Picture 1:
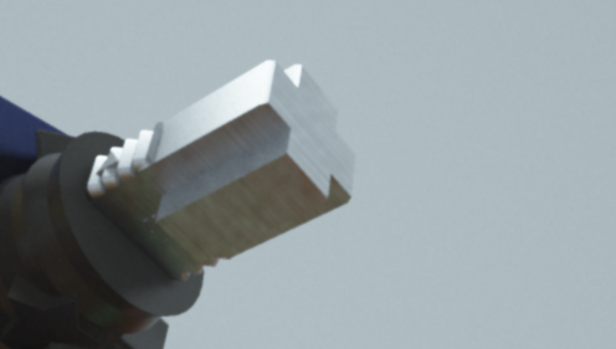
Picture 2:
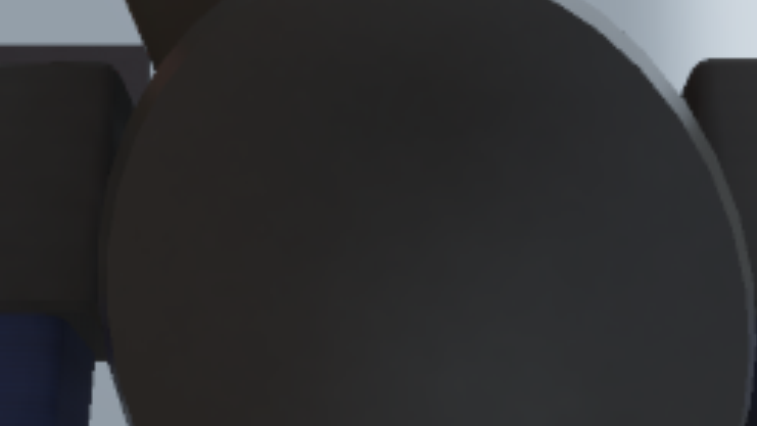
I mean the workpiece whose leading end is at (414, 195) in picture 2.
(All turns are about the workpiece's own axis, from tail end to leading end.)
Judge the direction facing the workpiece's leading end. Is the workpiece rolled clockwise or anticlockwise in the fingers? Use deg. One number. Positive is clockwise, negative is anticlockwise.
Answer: 24
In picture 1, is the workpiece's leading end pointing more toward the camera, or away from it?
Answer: Toward
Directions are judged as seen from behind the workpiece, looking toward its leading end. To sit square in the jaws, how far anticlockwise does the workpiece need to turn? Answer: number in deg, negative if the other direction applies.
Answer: -24
